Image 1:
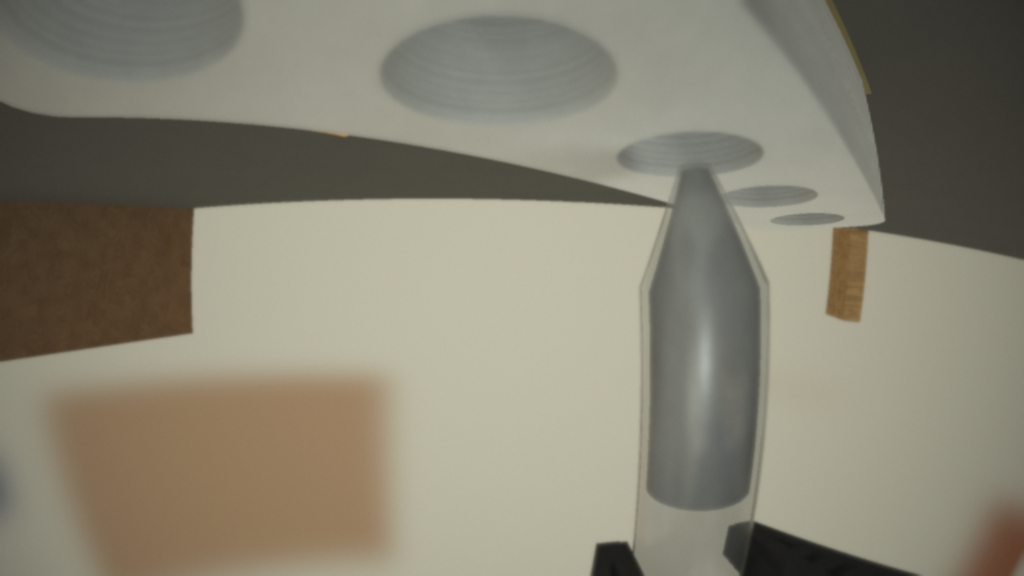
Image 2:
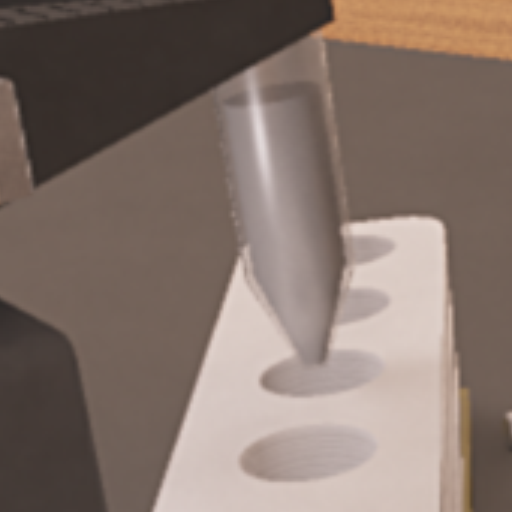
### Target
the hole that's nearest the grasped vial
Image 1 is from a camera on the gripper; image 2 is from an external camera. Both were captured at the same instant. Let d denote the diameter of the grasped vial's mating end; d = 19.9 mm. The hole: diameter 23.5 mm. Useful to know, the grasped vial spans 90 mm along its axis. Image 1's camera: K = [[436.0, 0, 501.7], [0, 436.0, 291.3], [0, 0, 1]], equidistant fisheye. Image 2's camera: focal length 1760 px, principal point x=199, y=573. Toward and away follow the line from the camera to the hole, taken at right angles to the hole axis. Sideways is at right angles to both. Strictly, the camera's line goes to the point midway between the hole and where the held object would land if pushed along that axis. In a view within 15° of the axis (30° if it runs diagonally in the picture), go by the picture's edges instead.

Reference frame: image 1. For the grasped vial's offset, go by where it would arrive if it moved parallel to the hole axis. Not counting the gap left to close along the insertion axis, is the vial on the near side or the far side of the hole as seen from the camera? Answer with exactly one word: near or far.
near
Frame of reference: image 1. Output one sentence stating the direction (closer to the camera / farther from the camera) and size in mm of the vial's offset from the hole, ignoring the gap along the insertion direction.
The vial is 1.1 mm closer to the camera.
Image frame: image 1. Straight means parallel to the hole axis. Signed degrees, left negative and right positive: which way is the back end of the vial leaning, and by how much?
+2.1°
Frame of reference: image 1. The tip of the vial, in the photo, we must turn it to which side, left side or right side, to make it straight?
right
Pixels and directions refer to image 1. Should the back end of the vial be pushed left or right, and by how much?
Left, 2.1°
